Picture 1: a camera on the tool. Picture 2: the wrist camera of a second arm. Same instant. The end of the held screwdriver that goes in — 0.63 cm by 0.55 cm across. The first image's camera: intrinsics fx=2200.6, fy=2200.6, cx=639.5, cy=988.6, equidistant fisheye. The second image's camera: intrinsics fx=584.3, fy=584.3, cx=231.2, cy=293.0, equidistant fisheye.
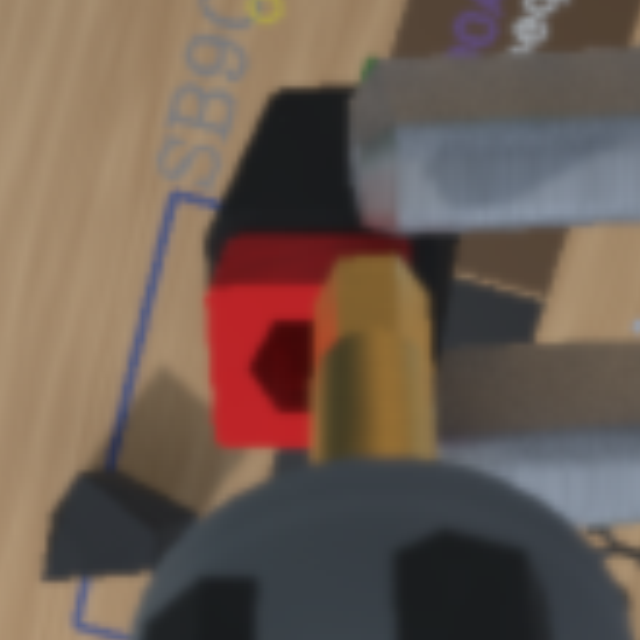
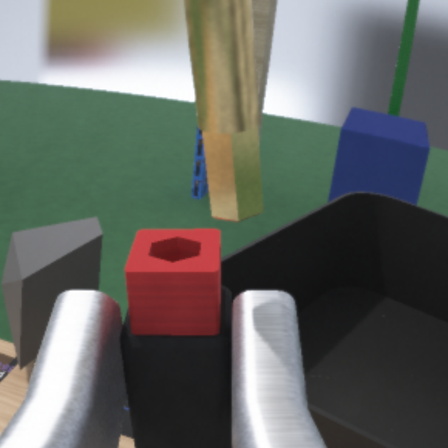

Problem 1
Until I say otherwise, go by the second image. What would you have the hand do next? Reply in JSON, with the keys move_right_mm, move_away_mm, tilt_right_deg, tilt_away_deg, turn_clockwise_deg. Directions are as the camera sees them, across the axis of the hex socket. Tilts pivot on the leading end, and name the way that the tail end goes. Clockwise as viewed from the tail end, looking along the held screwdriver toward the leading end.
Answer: {"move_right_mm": -7.2, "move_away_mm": 5.2, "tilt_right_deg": 5, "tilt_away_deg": 5, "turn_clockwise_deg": 2}
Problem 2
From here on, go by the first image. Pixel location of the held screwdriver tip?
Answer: [371, 296]
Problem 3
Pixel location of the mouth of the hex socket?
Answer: [305, 367]
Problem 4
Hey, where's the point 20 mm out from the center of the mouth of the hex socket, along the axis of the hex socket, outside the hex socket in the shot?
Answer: [262, 520]
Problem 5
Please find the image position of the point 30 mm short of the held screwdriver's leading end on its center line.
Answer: [378, 597]
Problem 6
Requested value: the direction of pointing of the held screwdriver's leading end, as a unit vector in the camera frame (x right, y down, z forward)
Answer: [-0.11, -0.70, 0.70]
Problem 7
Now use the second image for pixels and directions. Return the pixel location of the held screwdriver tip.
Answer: [237, 210]
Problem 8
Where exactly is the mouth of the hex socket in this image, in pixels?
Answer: [175, 248]
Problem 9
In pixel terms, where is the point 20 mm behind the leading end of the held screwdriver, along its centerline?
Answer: [219, 25]
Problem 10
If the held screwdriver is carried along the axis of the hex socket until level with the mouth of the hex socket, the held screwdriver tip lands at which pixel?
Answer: [236, 267]
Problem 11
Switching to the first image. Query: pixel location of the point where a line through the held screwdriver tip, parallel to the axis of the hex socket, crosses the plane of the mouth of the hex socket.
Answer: [381, 252]
